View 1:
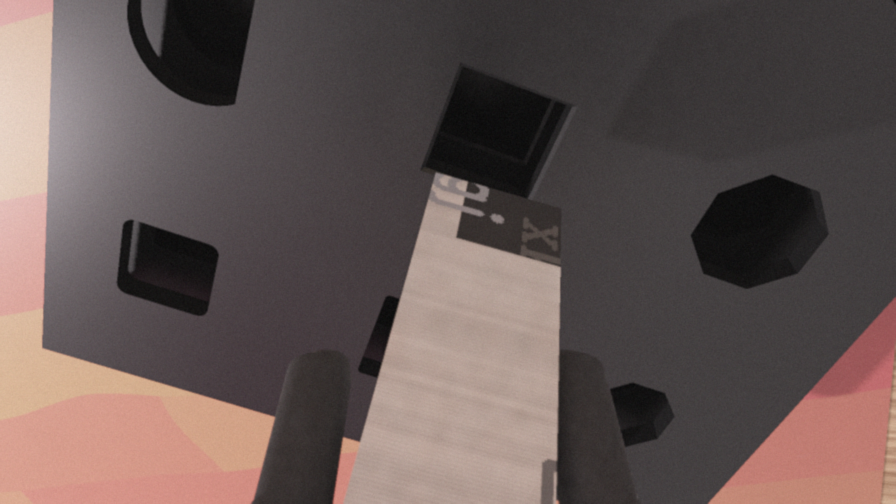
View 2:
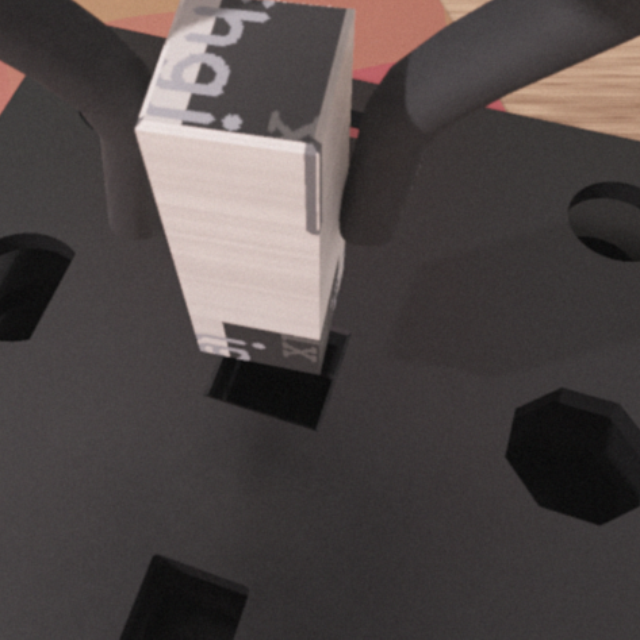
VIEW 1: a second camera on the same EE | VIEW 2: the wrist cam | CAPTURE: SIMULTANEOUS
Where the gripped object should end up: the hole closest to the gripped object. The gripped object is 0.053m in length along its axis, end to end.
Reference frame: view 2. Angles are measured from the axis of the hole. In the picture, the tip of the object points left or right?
right

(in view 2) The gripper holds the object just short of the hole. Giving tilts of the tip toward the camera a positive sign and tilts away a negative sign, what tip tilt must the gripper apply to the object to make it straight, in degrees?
+7°

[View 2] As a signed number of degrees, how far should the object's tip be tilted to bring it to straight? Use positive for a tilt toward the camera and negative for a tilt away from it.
+7°

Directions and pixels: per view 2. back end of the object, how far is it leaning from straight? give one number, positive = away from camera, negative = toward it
-7°

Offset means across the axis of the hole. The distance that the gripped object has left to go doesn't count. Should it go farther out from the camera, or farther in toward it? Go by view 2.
Farther out from the camera, 4.3 mm.

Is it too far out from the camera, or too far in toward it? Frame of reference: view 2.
Too far in toward the camera, 4.3 mm.

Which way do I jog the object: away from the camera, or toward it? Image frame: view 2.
away

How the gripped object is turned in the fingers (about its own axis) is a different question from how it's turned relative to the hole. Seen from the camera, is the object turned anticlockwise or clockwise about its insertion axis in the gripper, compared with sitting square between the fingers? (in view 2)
Clockwise

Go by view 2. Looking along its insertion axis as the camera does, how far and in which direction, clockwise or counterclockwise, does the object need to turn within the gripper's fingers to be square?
It needs to turn 14° counterclockwise in the fingers.

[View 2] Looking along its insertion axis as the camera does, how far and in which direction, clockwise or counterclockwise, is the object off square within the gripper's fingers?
It's 14° clockwise off square in the fingers.

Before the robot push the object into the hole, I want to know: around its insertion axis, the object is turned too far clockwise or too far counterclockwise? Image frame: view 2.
Too far counterclockwise

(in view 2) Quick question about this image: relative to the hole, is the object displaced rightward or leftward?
It's displaced leftward.

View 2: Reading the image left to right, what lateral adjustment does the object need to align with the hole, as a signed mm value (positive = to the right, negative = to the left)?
+1.2 mm
